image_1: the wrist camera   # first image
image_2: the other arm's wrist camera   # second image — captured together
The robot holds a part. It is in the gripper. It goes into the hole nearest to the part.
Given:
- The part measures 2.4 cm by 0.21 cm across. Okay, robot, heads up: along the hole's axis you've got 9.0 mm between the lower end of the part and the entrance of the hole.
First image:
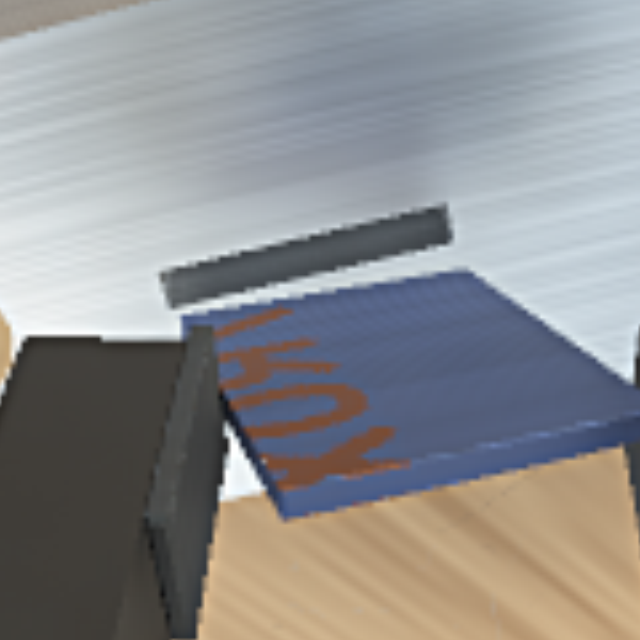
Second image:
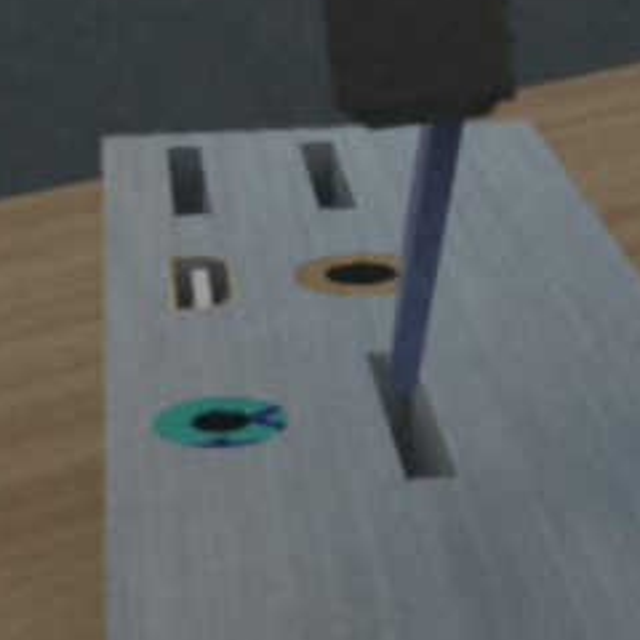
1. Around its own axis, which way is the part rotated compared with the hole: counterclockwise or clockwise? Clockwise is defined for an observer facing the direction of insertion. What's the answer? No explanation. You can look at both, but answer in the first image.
clockwise
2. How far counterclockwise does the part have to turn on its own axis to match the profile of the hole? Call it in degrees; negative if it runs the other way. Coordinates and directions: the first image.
+9.5
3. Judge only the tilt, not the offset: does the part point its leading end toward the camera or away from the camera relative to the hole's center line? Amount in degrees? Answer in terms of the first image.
away, 7.9 degrees
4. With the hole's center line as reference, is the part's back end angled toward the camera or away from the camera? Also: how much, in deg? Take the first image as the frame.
toward, 7.9 degrees
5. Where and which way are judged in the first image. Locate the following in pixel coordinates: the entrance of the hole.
(306, 256)
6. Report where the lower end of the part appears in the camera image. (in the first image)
(327, 302)
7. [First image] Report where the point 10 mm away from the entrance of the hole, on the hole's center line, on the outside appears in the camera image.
(316, 310)
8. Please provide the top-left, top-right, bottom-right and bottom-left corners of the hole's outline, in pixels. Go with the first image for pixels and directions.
(157, 272), (447, 203), (454, 242), (169, 309)
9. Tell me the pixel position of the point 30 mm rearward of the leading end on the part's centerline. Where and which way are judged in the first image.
(470, 449)
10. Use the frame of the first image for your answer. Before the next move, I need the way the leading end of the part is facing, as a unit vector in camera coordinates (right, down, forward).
[-0.35, -0.30, 0.89]
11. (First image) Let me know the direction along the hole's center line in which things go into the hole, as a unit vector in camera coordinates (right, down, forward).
[-0.16, -0.47, 0.87]
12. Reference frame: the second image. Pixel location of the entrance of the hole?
(408, 411)
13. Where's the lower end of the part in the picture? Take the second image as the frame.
(409, 304)
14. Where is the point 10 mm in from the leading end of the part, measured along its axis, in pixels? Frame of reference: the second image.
(429, 190)
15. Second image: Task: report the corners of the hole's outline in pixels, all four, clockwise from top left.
(365, 353), (411, 351), (458, 476), (405, 479)
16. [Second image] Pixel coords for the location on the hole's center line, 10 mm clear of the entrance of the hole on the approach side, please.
(408, 288)
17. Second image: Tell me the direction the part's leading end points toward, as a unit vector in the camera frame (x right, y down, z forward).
[-0.16, 0.89, 0.42]
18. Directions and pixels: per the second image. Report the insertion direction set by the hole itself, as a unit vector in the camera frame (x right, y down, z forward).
[0.00, 0.97, 0.24]
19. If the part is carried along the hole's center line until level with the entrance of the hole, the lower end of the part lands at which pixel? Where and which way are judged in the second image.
(409, 416)
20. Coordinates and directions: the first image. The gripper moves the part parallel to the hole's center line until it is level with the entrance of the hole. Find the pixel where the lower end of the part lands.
(318, 254)
